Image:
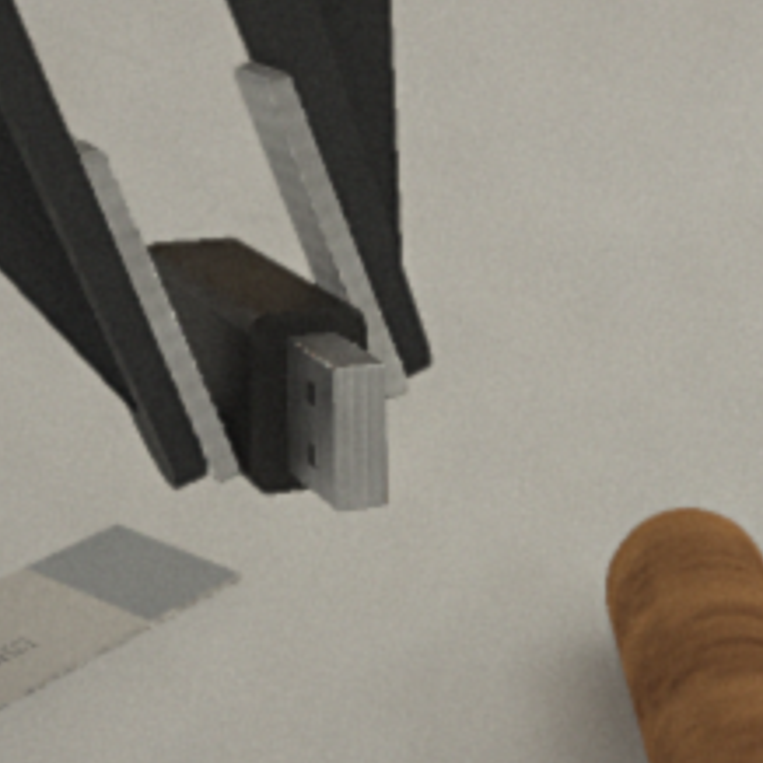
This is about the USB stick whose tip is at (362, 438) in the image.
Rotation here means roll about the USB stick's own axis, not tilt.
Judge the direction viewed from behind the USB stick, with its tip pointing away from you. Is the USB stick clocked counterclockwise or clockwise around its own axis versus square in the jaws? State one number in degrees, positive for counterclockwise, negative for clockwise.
20
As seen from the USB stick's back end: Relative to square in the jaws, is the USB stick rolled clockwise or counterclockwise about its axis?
counterclockwise
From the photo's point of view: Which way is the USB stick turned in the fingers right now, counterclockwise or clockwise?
clockwise
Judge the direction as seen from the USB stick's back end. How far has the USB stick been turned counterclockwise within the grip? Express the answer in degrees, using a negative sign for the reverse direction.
20
